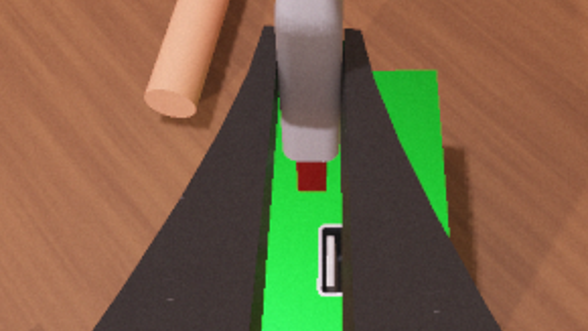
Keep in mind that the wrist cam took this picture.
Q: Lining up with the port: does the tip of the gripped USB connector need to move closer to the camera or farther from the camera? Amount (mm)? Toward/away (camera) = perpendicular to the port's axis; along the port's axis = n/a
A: 0.6 mm farther
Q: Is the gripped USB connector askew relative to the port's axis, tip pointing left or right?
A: left
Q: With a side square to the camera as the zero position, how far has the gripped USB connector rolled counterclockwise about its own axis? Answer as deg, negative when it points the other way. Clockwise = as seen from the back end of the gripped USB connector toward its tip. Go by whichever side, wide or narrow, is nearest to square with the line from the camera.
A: -2
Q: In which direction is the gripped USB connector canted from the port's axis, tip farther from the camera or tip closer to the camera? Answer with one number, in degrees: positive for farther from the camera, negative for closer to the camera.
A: 0
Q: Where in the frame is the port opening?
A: [334, 259]
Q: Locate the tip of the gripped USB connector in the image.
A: [313, 157]
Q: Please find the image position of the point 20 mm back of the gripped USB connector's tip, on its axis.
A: [311, 89]
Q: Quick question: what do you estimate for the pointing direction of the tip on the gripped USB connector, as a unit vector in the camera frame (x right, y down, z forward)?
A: [0.03, 0.66, 0.75]
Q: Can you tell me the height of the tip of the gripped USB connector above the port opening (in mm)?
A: 42.8
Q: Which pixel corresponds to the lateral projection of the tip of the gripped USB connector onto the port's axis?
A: [318, 152]
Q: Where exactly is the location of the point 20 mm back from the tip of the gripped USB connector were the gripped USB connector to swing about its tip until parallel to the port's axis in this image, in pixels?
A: [302, 90]
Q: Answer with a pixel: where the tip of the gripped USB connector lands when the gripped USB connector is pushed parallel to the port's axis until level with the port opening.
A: [330, 263]
